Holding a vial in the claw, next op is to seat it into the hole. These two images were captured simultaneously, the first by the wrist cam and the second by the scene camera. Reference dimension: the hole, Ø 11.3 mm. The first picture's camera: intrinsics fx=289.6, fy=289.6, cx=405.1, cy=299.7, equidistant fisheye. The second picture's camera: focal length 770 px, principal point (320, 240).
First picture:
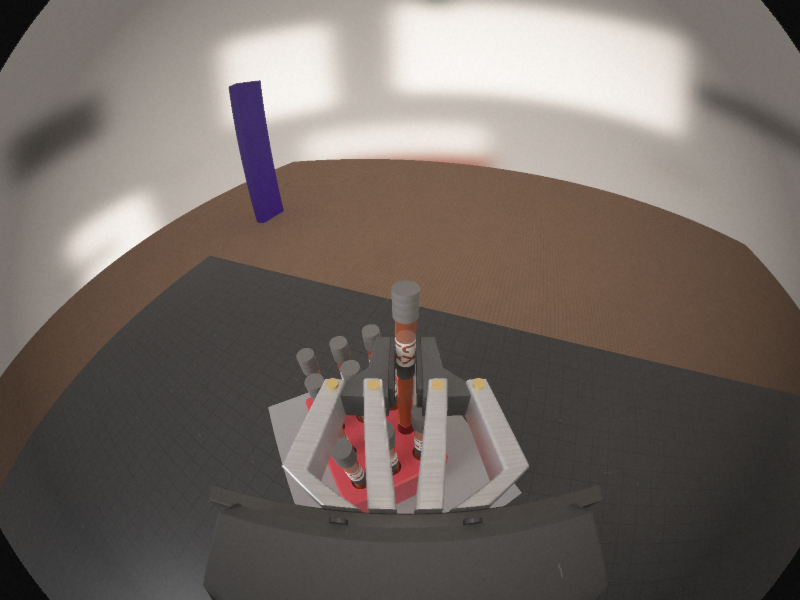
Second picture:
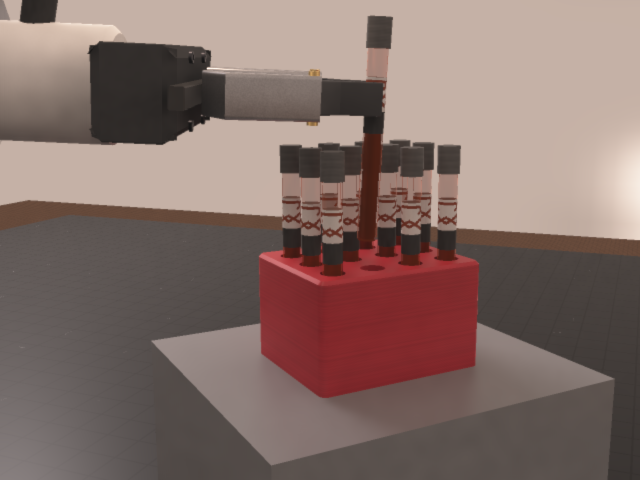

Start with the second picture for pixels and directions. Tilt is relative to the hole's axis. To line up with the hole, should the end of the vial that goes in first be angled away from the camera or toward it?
toward
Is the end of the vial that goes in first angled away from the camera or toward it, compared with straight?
away
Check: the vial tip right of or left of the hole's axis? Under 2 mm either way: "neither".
Left
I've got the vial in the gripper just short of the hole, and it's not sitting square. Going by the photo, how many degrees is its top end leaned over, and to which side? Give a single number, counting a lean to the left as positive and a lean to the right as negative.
-3°
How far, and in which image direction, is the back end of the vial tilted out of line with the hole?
3° to the right
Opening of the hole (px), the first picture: (406, 426)
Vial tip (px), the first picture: (405, 421)
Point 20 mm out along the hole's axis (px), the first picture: (404, 412)
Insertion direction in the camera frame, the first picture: [0.04, 0.78, 0.63]
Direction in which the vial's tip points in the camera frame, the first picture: [0.00, 0.81, 0.59]
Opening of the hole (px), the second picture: (372, 268)
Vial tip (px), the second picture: (366, 239)
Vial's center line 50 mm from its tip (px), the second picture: (373, 126)
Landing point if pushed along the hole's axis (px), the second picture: (366, 268)
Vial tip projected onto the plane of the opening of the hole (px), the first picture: (406, 430)
